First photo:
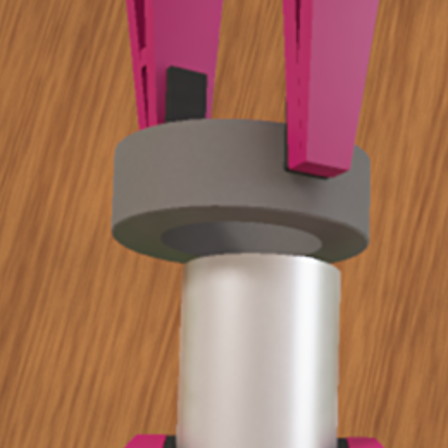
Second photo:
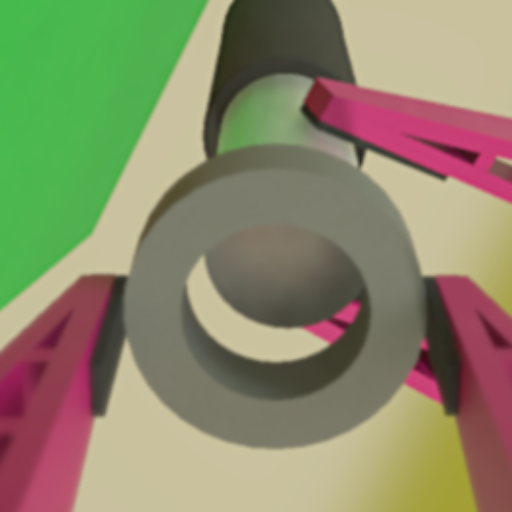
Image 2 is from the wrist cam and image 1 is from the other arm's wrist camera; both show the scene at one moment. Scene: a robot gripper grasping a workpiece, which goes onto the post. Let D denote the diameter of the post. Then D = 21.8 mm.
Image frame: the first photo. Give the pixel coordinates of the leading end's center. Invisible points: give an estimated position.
(241, 242)
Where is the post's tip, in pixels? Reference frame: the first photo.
(261, 271)
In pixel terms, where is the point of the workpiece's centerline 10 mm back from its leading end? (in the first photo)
(243, 172)
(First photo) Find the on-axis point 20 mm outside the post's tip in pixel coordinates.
(265, 131)
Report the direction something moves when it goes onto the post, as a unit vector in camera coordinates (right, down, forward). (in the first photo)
[-0.02, 0.99, -0.11]
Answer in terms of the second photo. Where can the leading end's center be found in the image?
(276, 279)
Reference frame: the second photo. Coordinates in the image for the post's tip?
(288, 250)
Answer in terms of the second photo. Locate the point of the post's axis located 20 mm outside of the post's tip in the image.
(290, 309)
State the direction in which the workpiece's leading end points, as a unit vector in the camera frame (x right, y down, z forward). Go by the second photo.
[-0.05, -0.34, 0.94]
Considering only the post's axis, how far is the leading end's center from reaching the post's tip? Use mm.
4.1 mm
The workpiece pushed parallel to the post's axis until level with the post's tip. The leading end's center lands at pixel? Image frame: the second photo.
(276, 268)
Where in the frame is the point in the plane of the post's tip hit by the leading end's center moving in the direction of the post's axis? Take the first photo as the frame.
(240, 271)
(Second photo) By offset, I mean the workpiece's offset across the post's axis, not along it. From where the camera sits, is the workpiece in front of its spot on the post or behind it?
behind
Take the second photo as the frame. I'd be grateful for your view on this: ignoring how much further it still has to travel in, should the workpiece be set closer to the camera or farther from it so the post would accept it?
closer
